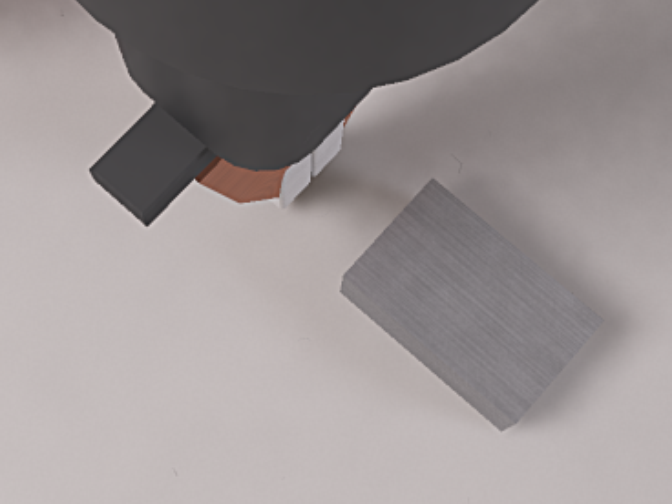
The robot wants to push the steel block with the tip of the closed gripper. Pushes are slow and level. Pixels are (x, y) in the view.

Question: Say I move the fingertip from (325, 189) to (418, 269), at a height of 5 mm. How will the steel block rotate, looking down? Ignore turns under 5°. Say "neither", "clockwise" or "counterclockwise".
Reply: neither
